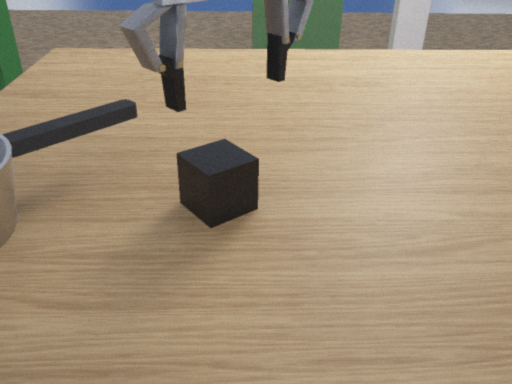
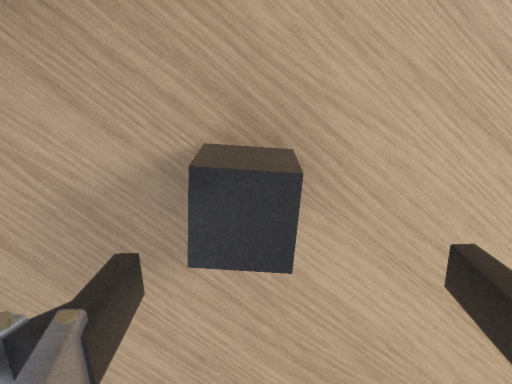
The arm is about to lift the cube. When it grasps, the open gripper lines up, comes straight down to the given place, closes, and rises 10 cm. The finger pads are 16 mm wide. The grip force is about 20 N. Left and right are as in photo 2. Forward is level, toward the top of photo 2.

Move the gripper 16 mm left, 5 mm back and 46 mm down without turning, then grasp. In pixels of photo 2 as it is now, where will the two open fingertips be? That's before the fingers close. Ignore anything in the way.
(137, 229) and (359, 223)

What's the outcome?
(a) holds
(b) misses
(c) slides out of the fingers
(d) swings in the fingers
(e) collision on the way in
b

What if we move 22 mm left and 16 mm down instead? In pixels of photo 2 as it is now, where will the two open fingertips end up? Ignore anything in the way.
(95, 250) and (365, 243)

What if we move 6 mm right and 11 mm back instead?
(163, 303) and (459, 295)
